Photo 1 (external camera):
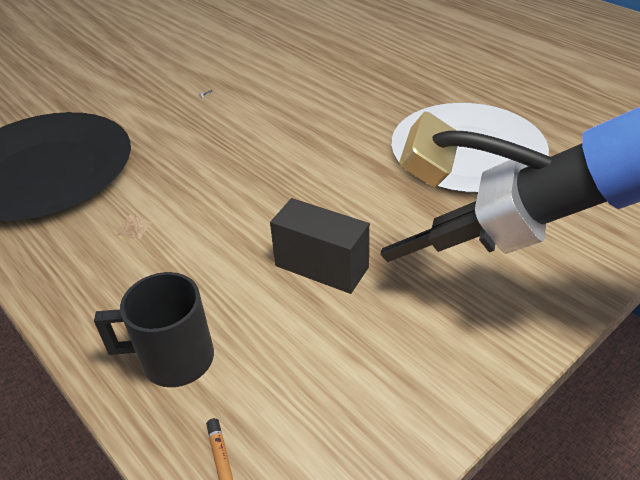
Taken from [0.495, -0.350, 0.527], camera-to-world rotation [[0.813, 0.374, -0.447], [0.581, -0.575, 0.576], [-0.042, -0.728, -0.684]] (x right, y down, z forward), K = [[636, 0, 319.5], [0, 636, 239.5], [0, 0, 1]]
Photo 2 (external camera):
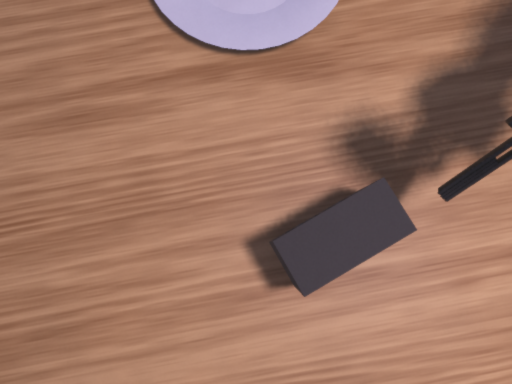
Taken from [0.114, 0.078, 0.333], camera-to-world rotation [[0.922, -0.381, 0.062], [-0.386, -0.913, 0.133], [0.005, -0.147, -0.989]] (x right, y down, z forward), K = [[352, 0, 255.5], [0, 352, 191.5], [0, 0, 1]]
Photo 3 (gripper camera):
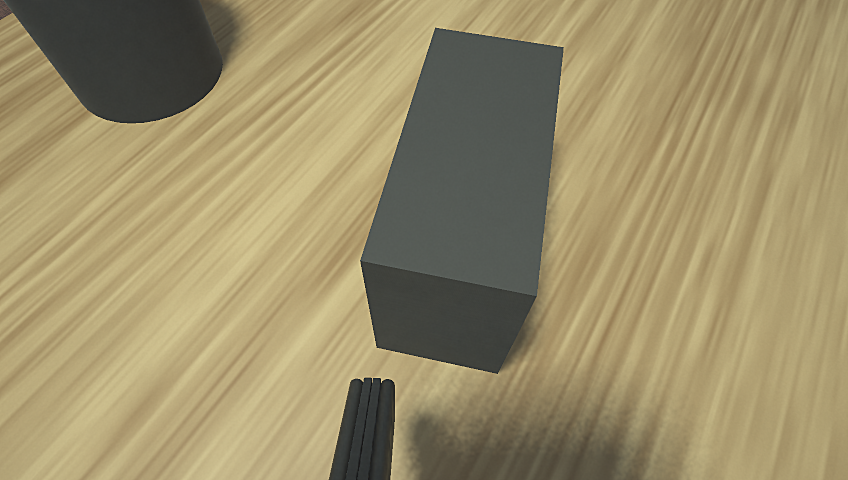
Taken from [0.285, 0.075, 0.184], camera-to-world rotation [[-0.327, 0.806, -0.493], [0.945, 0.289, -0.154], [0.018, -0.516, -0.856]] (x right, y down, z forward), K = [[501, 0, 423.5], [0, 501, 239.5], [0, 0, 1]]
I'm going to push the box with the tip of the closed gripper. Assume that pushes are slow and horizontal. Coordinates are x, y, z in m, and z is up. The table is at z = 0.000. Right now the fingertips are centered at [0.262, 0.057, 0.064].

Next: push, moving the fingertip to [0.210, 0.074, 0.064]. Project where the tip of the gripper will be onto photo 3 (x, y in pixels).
[499, 241]

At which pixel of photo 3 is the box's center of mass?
[466, 202]

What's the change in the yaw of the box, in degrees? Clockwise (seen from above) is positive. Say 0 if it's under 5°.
-12

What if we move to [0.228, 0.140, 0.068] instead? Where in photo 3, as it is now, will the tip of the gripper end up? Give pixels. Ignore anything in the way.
[754, 376]

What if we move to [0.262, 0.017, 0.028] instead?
[260, 385]

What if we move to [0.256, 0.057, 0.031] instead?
[388, 407]

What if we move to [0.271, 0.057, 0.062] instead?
[358, 443]
